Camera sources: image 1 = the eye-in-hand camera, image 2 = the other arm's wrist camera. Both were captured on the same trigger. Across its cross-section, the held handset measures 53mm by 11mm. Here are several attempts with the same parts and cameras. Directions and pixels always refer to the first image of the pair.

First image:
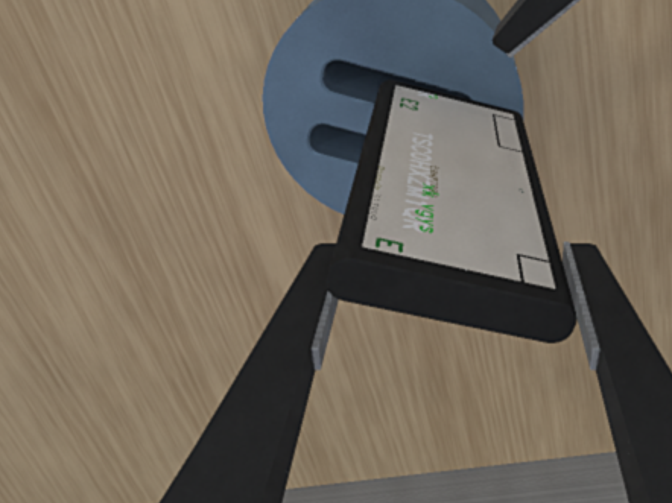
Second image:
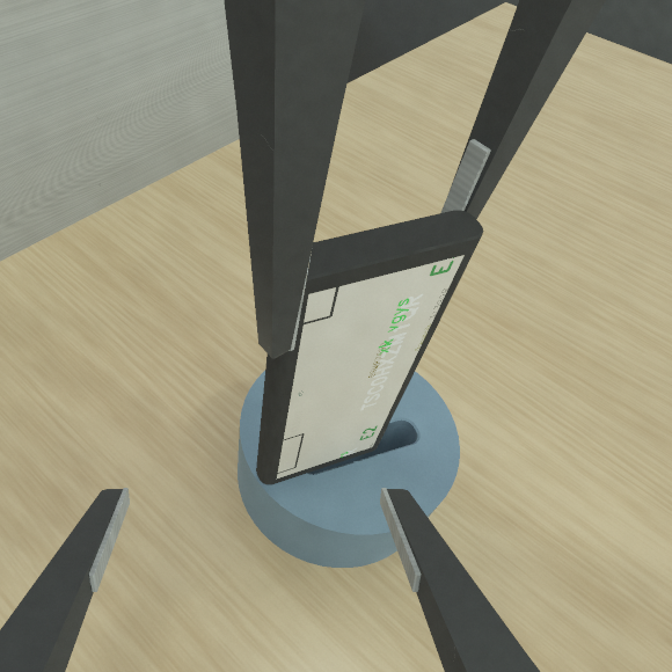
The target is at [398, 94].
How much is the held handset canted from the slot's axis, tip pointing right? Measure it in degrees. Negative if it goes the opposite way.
-1

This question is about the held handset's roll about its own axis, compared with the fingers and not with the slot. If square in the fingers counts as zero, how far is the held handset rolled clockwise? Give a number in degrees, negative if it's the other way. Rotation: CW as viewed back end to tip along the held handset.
15

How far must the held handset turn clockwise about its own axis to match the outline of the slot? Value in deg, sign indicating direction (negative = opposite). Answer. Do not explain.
1

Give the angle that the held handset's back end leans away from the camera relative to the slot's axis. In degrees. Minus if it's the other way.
0

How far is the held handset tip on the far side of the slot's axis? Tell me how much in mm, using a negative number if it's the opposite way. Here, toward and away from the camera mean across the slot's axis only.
2.2

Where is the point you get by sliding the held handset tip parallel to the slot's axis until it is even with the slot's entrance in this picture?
[450, 107]

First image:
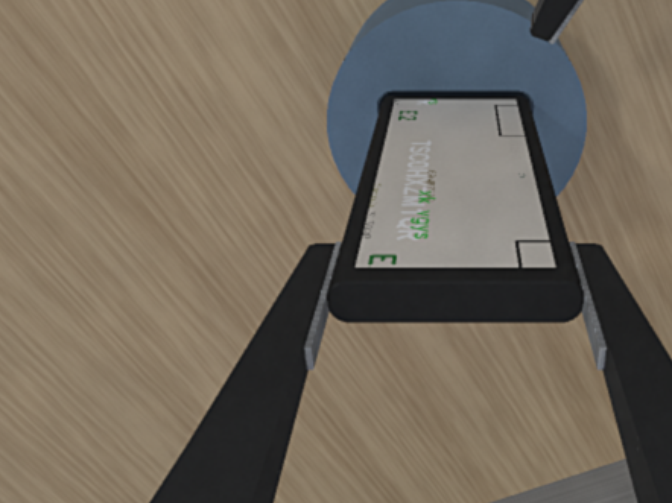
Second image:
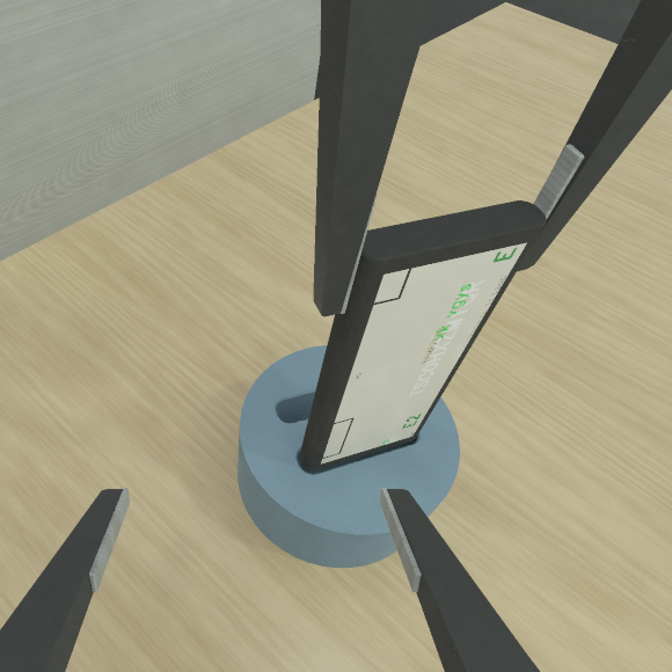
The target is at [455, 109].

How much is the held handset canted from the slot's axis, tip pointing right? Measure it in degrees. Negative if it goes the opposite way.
0

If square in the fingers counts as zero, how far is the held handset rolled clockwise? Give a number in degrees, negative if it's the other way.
0

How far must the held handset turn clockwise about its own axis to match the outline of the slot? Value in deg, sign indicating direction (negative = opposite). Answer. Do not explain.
0

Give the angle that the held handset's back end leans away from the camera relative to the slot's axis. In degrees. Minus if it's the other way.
0

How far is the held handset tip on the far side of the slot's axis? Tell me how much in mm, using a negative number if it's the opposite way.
0.0

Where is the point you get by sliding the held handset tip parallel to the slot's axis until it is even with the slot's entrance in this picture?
[455, 109]

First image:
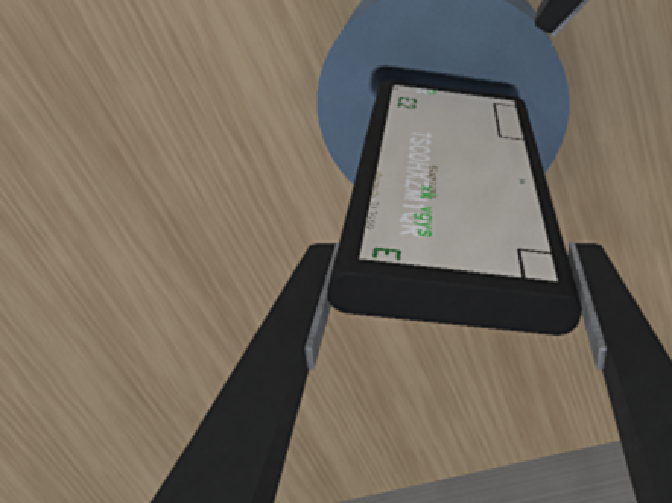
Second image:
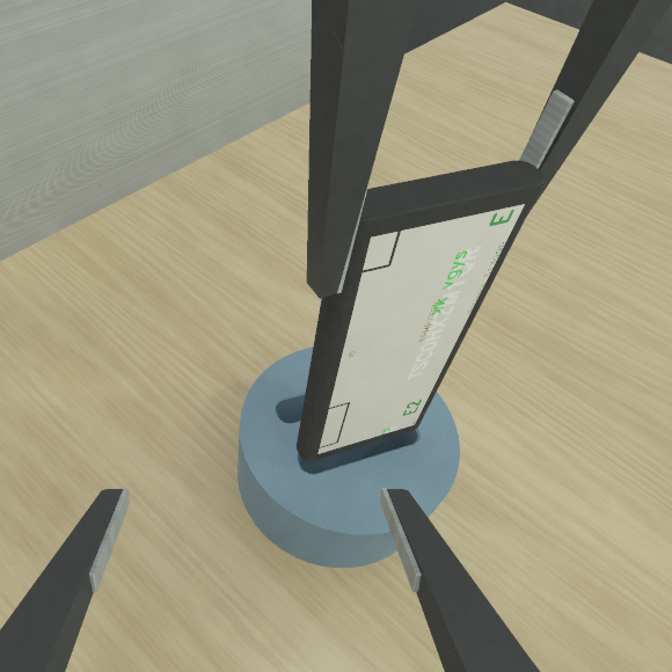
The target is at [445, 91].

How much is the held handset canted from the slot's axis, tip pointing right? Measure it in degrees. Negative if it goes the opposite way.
-1

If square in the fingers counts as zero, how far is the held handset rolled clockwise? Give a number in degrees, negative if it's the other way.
9

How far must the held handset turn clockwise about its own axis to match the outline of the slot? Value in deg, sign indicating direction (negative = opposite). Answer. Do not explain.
0

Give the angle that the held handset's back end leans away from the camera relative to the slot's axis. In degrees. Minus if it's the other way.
2

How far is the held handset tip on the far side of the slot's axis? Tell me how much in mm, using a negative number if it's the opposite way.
0.3

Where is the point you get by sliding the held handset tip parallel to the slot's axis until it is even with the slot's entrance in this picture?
[452, 92]

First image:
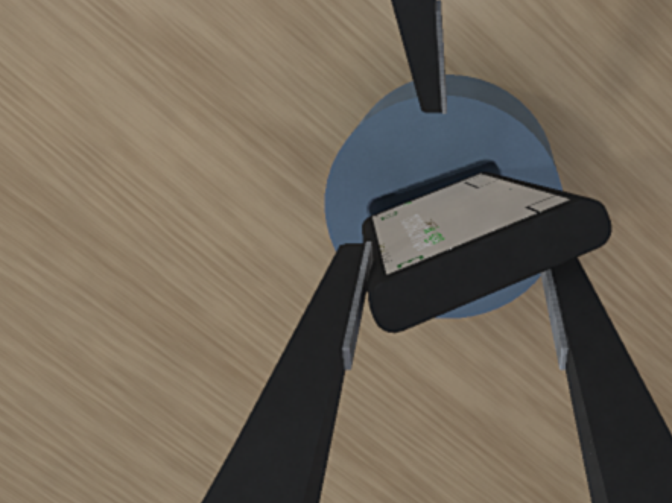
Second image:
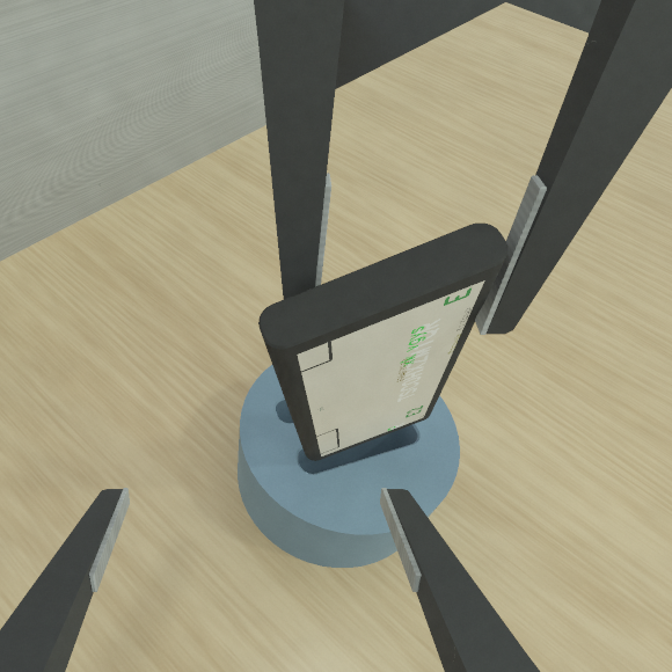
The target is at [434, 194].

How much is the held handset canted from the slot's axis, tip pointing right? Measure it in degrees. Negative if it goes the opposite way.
-8

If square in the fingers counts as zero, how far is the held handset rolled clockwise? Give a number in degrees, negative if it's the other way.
-21

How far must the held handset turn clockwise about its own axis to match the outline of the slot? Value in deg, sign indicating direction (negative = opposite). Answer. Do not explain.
-1

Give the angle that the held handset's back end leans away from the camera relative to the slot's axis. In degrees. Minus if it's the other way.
-18

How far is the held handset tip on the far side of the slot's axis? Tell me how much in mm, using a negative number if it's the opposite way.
0.2

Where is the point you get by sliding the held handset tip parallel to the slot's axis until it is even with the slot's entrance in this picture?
[434, 195]

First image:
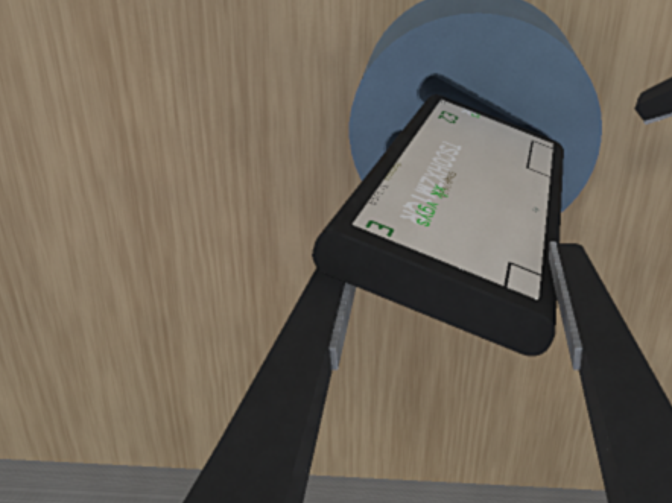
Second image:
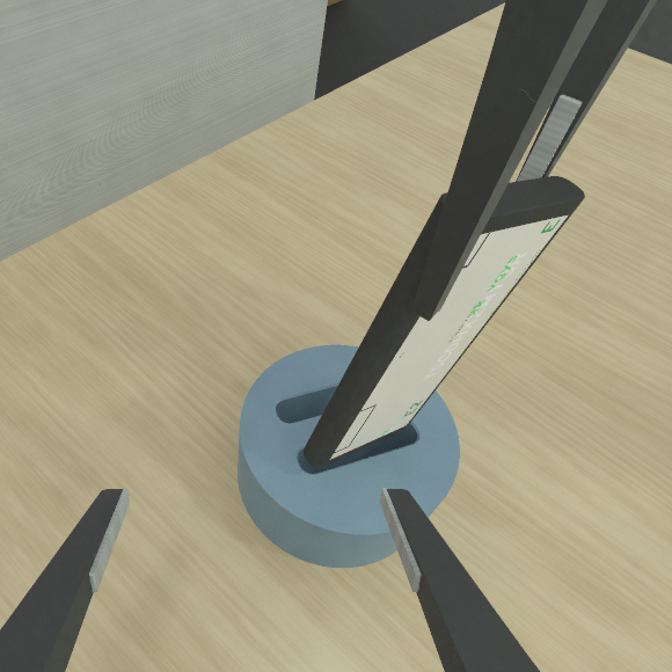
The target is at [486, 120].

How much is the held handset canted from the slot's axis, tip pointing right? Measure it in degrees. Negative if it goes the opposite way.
9

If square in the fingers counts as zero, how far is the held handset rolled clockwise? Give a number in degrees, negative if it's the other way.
20

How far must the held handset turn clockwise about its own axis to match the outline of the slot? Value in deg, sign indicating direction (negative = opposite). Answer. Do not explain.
12

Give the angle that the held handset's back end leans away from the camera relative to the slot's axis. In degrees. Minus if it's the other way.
-6

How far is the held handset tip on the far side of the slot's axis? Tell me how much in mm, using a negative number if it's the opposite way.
1.7

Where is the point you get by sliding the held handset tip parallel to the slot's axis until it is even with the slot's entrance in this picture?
[492, 123]
